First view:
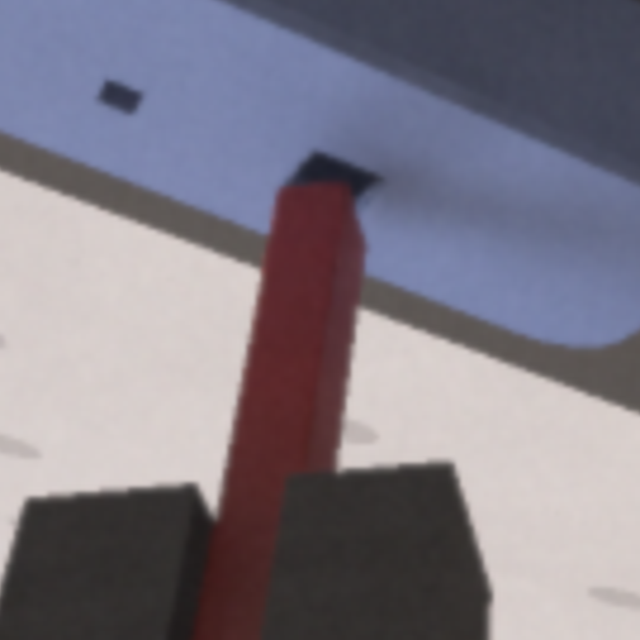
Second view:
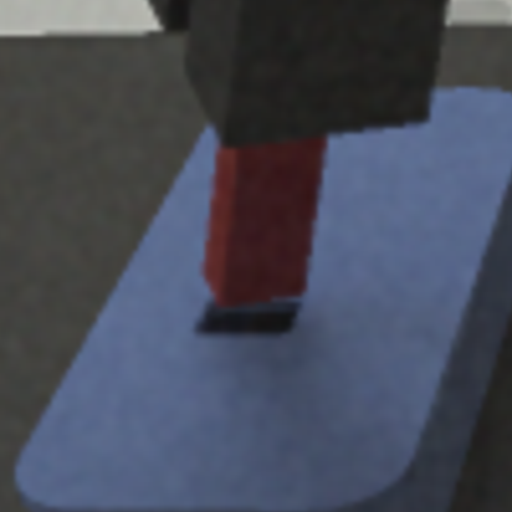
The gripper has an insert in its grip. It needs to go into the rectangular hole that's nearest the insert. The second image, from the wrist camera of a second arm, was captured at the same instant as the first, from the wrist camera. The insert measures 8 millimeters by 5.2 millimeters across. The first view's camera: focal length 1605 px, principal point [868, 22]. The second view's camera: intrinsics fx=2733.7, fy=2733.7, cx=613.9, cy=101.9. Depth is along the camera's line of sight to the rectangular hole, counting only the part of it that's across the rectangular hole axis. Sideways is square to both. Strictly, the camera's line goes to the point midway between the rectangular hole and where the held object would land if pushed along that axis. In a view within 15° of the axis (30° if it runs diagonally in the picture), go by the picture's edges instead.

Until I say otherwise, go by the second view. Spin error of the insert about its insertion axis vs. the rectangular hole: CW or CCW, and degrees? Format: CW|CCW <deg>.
CCW 33

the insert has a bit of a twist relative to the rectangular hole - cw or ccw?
ccw

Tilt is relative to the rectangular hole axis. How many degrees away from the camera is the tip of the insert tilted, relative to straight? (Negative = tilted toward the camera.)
12°

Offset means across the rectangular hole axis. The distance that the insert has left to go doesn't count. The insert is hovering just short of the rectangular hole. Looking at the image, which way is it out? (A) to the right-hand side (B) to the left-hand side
A

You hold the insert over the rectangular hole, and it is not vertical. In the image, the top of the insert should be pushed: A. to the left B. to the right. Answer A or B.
A
